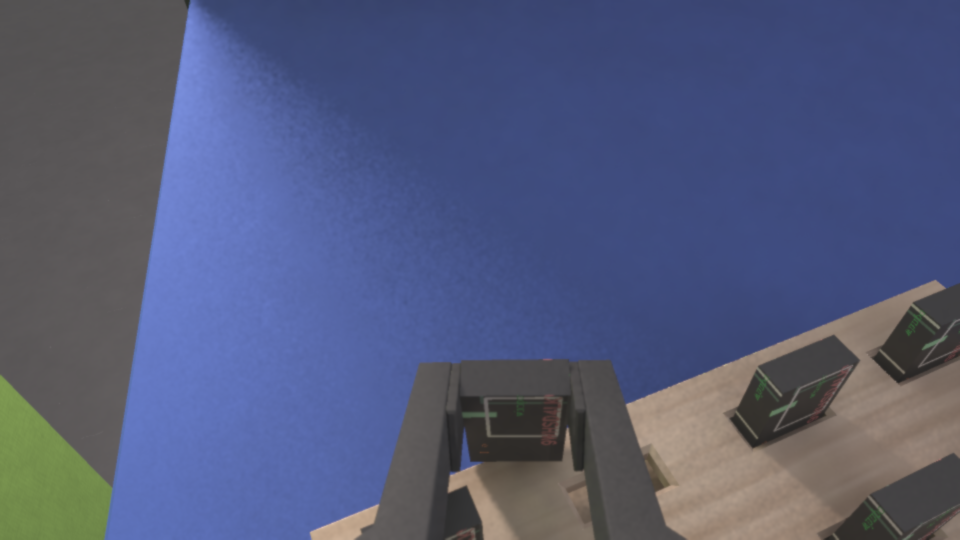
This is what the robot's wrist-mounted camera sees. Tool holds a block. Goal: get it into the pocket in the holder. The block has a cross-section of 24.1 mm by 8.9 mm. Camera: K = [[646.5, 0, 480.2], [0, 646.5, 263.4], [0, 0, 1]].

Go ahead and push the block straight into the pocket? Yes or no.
No. Swing the block's top 6° away from the viewer, pivoting on its lower end. Twist it 24° anticlockwise, as seen from its top. Move the block 27.6 mm to the right and 4.1 mm toward the viewer. Then push it straight in.
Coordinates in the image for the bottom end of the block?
(515, 445)
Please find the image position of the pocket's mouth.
(618, 484)
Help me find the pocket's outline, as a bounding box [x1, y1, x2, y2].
[565, 449, 671, 521]
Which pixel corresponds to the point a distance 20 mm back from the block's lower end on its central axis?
(515, 413)
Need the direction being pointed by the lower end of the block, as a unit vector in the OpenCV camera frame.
[0.05, 0.61, 0.79]
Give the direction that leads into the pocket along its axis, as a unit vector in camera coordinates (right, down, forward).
[0.03, 0.69, 0.72]
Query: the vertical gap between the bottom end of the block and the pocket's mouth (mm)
2.1
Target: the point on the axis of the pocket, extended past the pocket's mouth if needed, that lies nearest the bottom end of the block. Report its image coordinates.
(619, 480)
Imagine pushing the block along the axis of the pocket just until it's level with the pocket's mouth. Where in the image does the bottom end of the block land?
(515, 449)
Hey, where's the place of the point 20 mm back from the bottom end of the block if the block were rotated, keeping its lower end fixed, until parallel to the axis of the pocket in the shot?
(516, 405)
